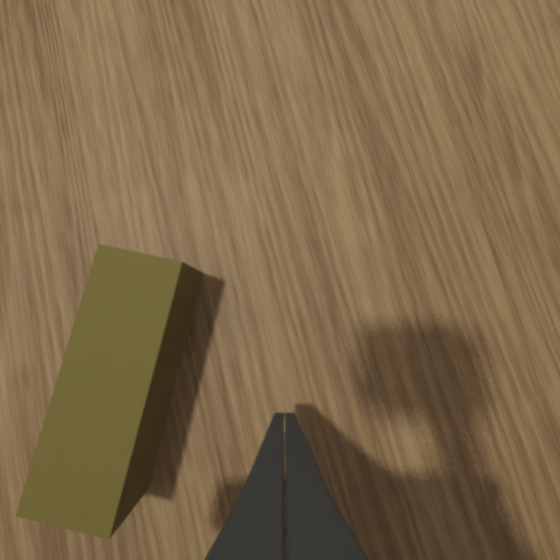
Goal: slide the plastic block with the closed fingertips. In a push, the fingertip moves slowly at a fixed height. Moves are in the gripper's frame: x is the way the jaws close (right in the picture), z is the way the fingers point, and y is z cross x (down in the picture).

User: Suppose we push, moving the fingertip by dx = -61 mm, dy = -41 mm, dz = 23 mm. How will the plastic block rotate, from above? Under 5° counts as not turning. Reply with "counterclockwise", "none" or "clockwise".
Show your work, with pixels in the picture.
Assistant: The push goes from [284, 416] to [95, 265].
In the picture, it goes mostly left.
The center of mass is at [125, 374]. Projected to the push's height, it's at [115, 377].
The push's line passes above the center of mass.
Pushing left, above the center of mass, turns it counterclockwise.
Answer: counterclockwise

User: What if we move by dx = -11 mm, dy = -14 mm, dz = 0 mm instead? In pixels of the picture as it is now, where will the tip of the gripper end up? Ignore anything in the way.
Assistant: [246, 380]

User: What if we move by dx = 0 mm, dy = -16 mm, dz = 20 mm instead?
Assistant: [283, 335]

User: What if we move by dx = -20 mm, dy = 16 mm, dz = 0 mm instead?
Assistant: [223, 453]

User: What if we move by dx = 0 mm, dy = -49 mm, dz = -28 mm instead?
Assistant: [283, 323]

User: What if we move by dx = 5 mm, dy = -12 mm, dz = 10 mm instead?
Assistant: [297, 362]

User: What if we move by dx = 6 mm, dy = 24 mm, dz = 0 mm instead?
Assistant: [302, 469]

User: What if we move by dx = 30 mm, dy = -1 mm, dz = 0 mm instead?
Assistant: [383, 413]
